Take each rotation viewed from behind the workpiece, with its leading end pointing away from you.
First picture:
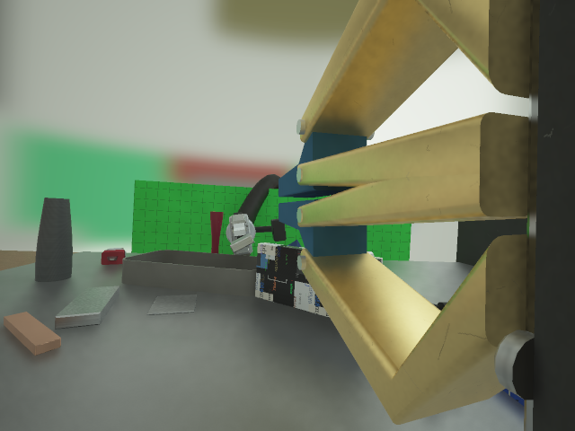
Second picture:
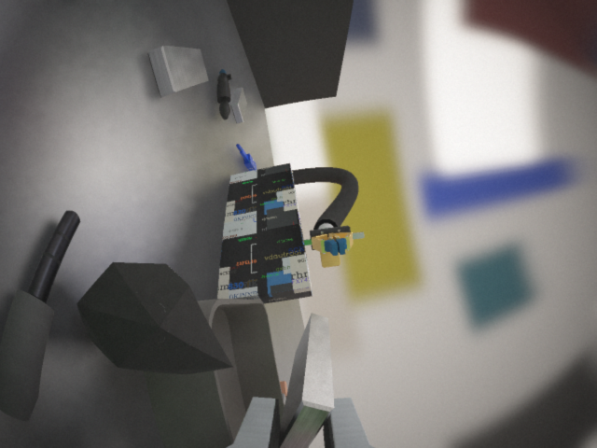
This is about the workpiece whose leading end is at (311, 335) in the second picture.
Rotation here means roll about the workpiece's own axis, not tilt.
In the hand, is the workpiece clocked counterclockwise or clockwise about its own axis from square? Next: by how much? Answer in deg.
18.8 deg clockwise
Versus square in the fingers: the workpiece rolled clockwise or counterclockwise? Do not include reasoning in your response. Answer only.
Clockwise
